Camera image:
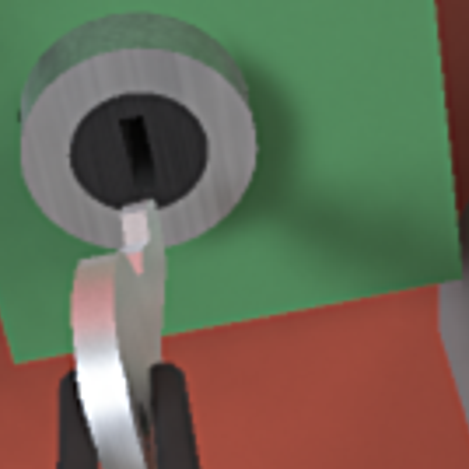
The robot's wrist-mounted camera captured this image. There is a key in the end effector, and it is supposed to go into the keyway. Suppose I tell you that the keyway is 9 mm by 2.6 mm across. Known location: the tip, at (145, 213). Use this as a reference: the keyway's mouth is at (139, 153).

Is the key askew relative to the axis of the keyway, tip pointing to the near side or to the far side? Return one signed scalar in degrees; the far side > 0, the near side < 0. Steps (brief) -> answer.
Tip at (145, 213)
30 mm back along its center line: (131, 359)
If it were straight, that would be at (165, 402)
The difference has a component of 43.5 px to the near side
At about 9.04 px/mm, that's 43.5 / 9.04 = 4.8 mm
Its tail end leans asin(4.8 / 30) = 9° that way, so its tip points to the far side
So: +9

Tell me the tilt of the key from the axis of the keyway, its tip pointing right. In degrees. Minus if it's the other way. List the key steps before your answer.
Tip at (145, 213)
30 mm back along its center line: (131, 359)
If it were straight, that would be at (165, 402)
The difference has a component of 29.3 px left
At about 11.61 px/mm, that's 29.3 / 11.61 = 2.5 mm
Its tail end leans asin(2.5 / 30) = 5° that way, so its tip points right
So: +5

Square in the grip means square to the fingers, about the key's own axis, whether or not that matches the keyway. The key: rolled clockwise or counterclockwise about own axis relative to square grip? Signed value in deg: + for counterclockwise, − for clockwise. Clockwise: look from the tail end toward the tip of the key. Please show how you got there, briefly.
Across its tip, its midline runs from (134, 215) to (157, 211)
Square in the fingers, that would run from (133, 213) to (157, 213)
So it's rolled about 11° counterclockwise
So: +11

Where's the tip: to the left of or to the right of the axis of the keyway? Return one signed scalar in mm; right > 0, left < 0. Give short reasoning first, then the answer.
Tip at (145, 213), keyway at (139, 153)
Gap along the axis ≈ 11.3 mm
Pushed straight in, it lands at (139, 154)
Its miss has a component of 0.1 px right
Scale that way ≈ 9.52 px/mm
Offset = 0.1 / 9.52 = 0.0 mm
So: 0.0
